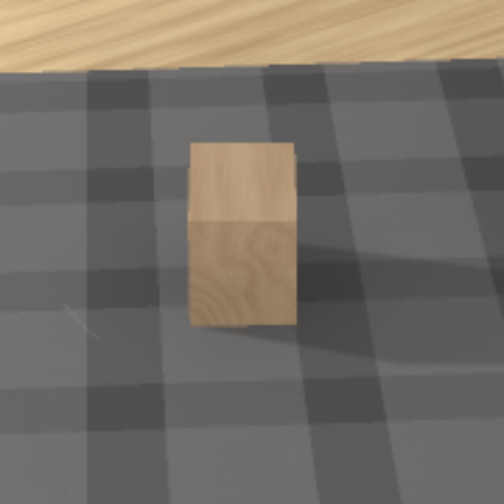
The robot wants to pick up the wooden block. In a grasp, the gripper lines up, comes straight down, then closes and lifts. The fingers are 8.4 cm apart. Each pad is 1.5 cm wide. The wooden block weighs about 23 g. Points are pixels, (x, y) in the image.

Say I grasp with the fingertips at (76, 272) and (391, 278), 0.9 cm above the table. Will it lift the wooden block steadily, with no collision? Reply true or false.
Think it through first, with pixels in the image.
Way in: clear.
The fingers overlap it by 2.3 cm from their tips.
Width at the pads: 2.8 cm
Once gripped, the pads press on it head-on.
Weight: about 23 g
Center of mass: (242, 232), 1.0 cm horizontally from the middle of where it's gripped
The pads can hold that.
Answer: true
